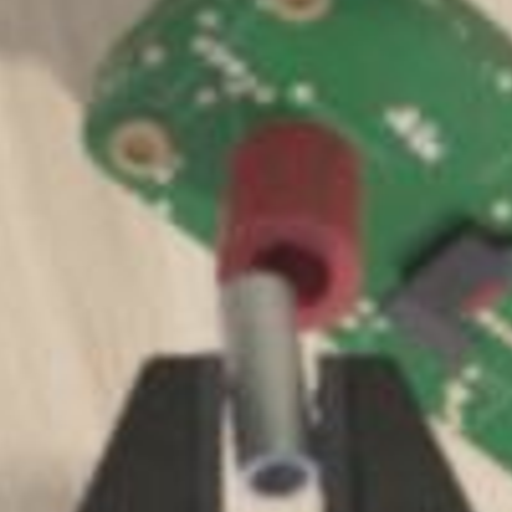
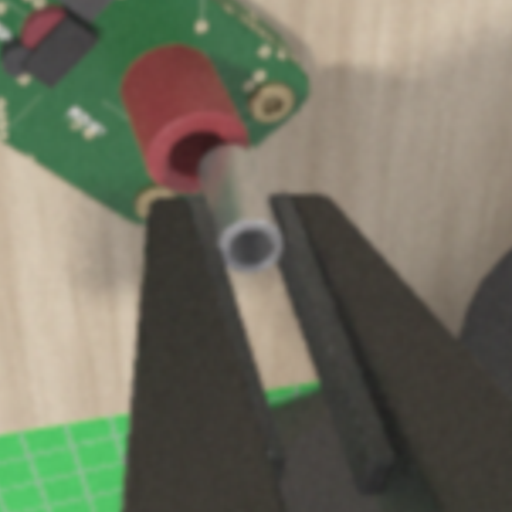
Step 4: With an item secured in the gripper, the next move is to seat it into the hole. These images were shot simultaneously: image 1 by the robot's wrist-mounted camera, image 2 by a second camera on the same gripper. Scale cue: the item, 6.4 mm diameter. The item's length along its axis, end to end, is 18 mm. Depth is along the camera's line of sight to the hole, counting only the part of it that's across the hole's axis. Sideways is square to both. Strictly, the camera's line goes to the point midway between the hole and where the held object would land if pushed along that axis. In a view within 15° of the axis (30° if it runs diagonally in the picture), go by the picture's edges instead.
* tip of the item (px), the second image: [227, 170]
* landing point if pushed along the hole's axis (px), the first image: [256, 277]
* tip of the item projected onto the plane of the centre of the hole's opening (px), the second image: [219, 154]
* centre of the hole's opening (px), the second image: [198, 155]

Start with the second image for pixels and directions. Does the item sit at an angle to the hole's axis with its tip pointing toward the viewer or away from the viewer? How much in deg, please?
away, 14°

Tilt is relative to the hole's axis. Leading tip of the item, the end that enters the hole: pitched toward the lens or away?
Away
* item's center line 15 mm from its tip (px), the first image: [274, 449]
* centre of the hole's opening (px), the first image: [287, 279]
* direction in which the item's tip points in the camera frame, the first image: [-0.09, -0.75, 0.65]
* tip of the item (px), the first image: [254, 301]
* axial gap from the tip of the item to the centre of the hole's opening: 3.2 mm
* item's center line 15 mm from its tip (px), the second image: [246, 234]
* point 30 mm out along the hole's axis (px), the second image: [278, 337]
